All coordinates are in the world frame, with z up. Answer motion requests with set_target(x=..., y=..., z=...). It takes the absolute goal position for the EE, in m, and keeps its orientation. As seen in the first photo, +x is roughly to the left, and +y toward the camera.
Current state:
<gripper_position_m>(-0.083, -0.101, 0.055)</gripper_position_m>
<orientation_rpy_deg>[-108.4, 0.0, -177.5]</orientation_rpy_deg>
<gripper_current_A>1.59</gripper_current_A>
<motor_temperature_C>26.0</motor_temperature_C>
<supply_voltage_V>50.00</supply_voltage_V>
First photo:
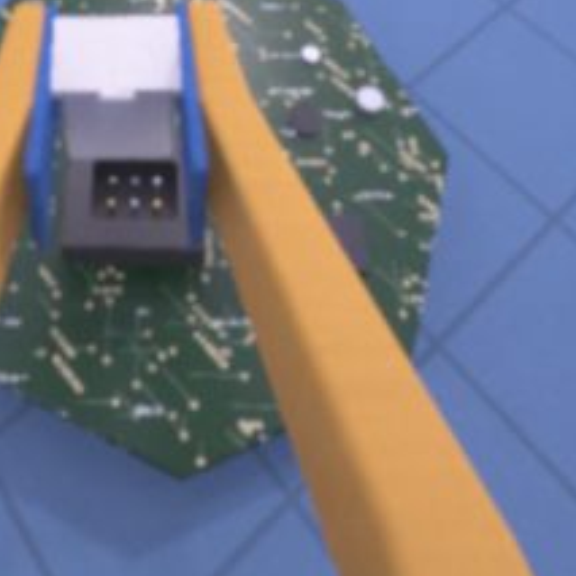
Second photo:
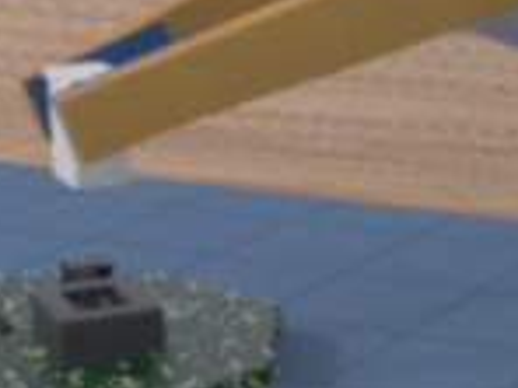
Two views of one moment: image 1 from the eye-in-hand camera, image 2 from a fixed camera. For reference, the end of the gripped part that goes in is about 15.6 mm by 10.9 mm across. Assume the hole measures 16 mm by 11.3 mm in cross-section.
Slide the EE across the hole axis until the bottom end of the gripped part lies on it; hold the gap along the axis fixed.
set_target(x=-0.085, y=-0.101, z=0.055)
